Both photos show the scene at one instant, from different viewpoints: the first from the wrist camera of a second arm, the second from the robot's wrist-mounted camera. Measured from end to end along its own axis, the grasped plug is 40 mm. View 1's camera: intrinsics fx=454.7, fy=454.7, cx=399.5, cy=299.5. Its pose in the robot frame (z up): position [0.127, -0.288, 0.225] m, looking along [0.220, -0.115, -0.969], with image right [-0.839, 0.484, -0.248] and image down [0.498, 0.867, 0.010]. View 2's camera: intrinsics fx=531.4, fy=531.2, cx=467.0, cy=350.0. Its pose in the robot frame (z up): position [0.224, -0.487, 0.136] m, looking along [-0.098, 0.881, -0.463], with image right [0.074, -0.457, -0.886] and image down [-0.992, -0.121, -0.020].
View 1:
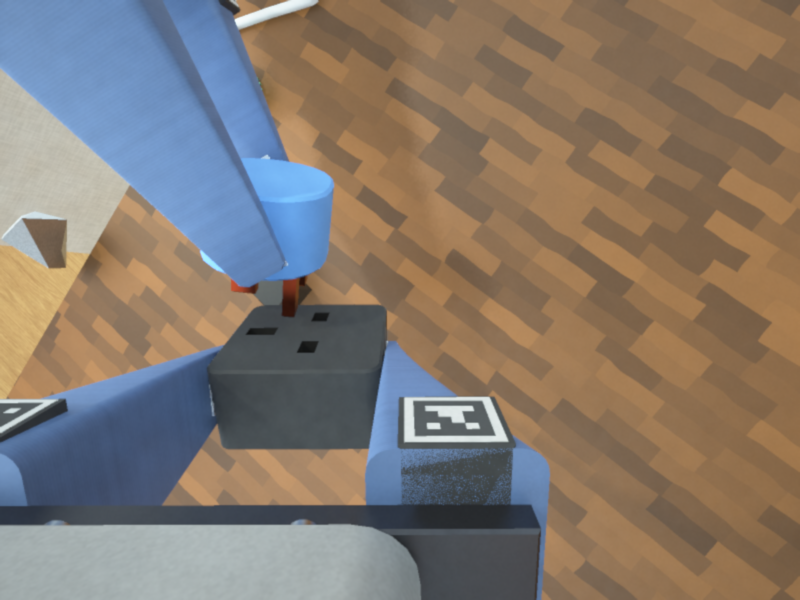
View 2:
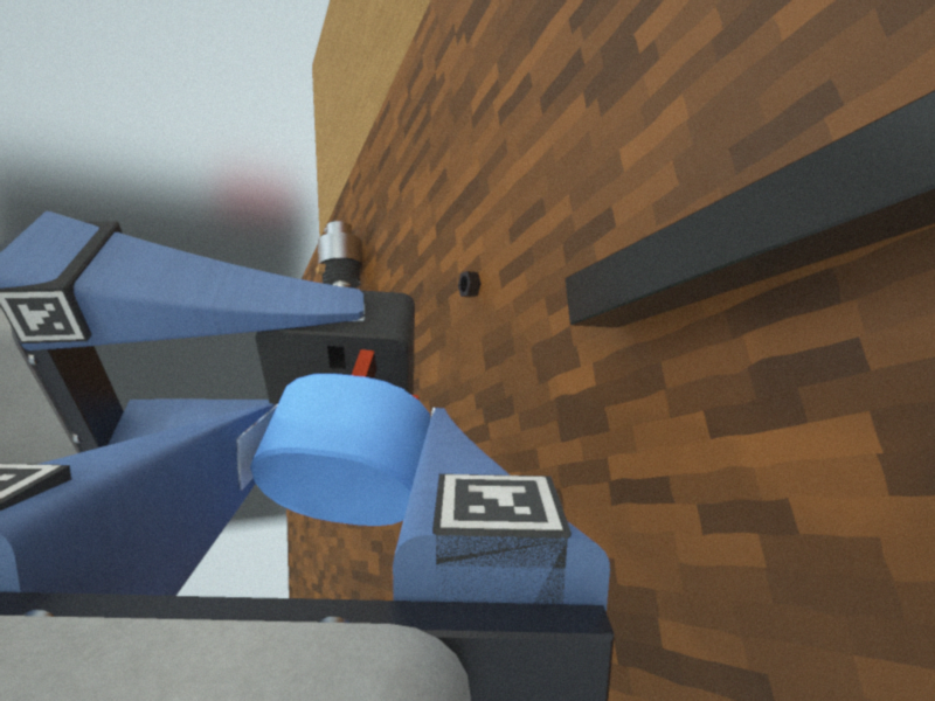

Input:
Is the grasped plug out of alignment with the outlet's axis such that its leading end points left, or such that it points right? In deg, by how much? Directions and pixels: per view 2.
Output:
4° right

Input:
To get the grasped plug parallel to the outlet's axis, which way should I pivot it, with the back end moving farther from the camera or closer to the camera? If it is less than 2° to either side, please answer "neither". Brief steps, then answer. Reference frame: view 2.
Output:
If it were straight, the grasped plug would be seen about 42° from end-on
It's seen about 52° from end-on
Its back end leans 52 - 42 = 10° farther from the camera, so its leading end points closer to the camera
=> Closer

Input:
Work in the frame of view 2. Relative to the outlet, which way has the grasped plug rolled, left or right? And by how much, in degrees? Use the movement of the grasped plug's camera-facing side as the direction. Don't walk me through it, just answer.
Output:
3° left

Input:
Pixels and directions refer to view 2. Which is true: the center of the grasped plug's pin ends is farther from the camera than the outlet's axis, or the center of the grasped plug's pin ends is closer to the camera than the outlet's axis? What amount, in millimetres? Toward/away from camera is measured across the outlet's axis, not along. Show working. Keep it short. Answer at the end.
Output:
View 2: leading end at [372, 374], outlet at [338, 375]
View 1: leading end at [267, 293], outlet at [285, 331]
Let g be the gap along the axis, d the offset away from view 2's camera, and s the offset to the right in view 2
s ≈ 10.2 mm
In view 2 it looks -3.0 mm out along the axis: 0.68 g + 0.74 d - 0.03 s = -3.0
In view 1 it looks 13.5 mm out along the axis: 0.91 g - 0.21 d + 0.36 s = 13.5
Solving: g = 8.2 mm, d = -11.2 mm
=> 11.2 mm closer
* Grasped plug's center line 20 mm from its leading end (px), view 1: [268, 238]
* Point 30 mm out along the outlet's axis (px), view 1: [274, 240]
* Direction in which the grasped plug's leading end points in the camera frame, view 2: [0.13, -0.73, 0.67]
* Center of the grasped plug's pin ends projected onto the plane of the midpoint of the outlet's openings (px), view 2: [376, 357]
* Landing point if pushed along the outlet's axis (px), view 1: [270, 315]

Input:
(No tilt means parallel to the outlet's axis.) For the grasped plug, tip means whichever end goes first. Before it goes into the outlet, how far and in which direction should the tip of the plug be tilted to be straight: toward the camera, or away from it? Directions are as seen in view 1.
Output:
9° toward the camera

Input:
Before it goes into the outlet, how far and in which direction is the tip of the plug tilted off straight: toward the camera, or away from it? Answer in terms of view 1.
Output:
9° away from the camera
